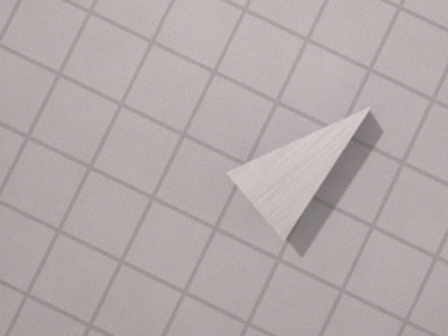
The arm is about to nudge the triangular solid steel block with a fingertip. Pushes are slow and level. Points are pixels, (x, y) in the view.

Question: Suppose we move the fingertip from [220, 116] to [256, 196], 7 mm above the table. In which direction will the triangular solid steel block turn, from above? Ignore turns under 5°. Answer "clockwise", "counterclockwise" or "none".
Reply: counterclockwise
